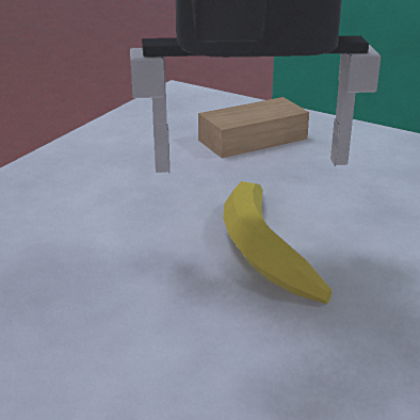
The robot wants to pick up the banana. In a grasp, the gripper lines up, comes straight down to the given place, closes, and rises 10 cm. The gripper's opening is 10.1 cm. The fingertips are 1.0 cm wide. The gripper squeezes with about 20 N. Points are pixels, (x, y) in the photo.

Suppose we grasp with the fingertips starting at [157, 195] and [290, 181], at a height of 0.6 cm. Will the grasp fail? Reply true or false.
true
